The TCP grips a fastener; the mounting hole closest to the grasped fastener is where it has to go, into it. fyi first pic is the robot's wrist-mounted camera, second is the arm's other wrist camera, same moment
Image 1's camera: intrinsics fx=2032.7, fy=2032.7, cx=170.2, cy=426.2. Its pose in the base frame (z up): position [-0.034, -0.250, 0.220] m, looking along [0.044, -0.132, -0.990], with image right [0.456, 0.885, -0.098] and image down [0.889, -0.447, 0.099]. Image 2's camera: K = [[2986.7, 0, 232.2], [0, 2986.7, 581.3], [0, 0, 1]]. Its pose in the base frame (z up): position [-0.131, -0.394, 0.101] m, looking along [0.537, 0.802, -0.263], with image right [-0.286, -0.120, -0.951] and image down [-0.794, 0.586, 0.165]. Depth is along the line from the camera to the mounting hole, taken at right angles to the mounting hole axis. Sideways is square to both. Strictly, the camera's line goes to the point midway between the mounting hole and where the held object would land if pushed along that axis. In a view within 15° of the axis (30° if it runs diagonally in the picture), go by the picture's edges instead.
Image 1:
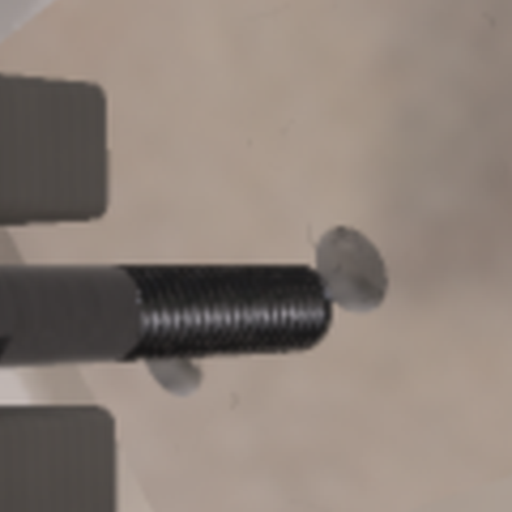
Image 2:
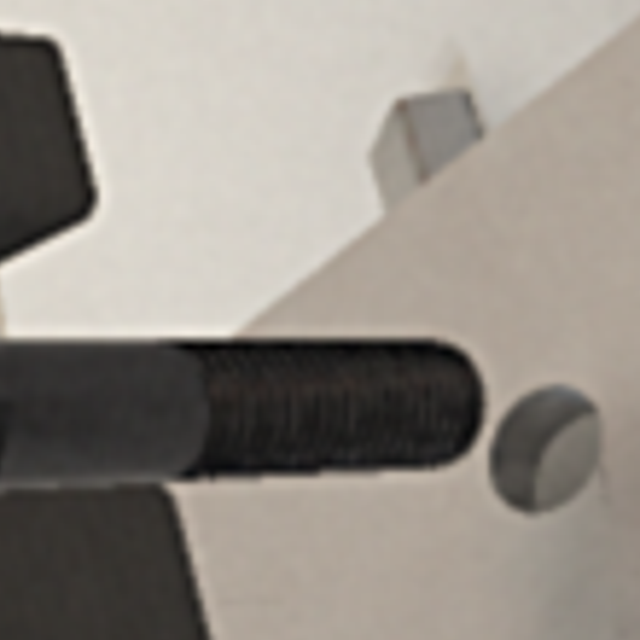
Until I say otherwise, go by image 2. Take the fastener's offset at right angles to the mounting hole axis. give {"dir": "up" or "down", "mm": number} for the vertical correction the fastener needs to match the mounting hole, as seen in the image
{"dir": "up", "mm": 1}
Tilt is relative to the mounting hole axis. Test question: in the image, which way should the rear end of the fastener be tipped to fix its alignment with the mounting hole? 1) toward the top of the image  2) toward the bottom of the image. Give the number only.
1
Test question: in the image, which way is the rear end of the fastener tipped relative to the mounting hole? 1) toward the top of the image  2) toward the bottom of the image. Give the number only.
2
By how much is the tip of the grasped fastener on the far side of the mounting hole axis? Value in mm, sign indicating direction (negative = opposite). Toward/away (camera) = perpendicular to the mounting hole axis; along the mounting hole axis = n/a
+1
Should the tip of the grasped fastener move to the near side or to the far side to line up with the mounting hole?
Near side
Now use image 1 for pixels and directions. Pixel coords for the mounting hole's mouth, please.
(350, 270)
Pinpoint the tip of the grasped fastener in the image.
(299, 308)
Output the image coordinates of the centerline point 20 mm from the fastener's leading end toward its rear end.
(150, 312)
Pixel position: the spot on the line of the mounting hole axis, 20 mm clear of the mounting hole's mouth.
(205, 347)
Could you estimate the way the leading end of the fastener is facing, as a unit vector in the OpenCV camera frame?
[0.65, -0.06, 0.76]
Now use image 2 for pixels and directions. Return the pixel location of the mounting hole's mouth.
(544, 449)
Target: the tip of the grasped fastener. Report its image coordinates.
(436, 404)
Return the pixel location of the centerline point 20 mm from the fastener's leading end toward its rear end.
(219, 409)
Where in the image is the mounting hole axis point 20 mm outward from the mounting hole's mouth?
(354, 339)
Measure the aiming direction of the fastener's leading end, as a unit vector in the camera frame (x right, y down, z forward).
[0.64, -0.06, 0.76]
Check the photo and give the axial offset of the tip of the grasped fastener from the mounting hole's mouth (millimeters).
9 mm
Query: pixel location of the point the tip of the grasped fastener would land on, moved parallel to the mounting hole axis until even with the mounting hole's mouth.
(522, 452)
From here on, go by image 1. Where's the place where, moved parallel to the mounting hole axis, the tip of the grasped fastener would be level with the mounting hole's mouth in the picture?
(364, 273)
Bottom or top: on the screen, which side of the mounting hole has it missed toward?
bottom
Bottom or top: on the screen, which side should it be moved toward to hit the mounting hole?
top
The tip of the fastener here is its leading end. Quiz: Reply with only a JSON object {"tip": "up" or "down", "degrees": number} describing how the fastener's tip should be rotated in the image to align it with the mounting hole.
{"tip": "up", "degrees": 15.5}
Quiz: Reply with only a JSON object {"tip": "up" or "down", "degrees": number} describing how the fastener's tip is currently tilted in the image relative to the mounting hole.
{"tip": "down", "degrees": 15.5}
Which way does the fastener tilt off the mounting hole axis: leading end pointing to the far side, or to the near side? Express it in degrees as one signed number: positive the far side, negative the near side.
+12.0
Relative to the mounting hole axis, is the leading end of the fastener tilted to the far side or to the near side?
Far side
